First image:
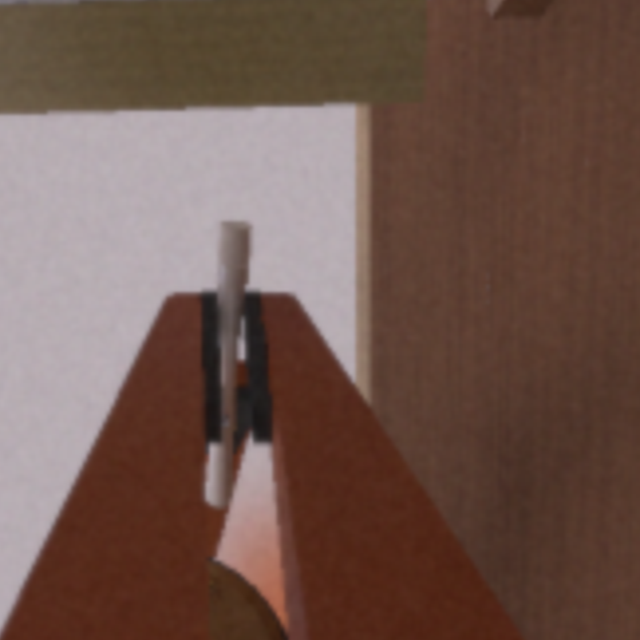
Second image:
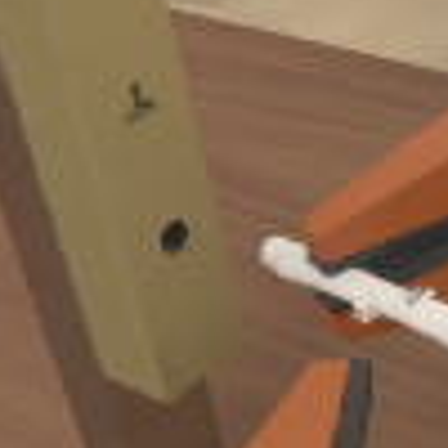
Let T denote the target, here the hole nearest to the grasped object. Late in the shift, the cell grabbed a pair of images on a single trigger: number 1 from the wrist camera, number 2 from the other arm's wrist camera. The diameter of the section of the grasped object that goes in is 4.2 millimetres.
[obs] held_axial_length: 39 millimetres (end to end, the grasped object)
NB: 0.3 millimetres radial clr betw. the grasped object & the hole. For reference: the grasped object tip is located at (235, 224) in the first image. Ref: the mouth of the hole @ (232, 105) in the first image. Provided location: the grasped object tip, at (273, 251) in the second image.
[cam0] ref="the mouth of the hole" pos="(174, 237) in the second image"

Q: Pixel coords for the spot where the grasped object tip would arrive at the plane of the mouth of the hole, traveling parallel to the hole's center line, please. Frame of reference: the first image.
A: (233, 106)
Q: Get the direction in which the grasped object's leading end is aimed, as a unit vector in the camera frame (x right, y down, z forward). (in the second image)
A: [-0.72, -0.31, 0.62]
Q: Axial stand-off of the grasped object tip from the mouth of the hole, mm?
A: 15 mm
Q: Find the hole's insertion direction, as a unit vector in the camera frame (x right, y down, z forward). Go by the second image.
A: [-0.81, -0.29, 0.50]
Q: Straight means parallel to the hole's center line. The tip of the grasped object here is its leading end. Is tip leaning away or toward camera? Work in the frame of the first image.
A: toward
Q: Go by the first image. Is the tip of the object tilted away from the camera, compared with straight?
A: No
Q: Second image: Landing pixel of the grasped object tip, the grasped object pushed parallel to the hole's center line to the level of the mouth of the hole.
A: (193, 224)
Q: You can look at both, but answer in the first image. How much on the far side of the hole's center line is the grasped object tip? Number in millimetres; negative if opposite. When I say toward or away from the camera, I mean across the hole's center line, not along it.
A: -4
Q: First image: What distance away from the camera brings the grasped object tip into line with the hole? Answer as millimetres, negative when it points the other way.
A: 4
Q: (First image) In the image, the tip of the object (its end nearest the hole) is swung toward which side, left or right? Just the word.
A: right
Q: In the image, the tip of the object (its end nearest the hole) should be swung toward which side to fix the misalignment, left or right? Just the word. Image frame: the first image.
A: left
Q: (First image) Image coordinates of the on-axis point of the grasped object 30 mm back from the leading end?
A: (222, 438)
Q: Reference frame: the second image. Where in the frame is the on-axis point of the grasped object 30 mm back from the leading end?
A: (432, 318)
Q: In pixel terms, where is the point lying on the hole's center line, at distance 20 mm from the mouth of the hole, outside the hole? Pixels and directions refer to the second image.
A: (284, 276)
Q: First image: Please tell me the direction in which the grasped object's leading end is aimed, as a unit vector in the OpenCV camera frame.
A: [0.04, -0.95, -0.32]
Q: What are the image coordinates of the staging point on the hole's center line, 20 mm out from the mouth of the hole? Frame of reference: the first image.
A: (235, 260)
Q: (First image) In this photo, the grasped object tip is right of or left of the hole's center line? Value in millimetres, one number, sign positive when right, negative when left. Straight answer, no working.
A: 0
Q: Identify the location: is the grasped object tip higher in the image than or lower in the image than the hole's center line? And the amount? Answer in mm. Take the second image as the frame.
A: higher, 3 mm
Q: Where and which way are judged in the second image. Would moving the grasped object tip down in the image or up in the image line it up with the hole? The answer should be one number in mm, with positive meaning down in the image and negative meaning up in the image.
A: 3
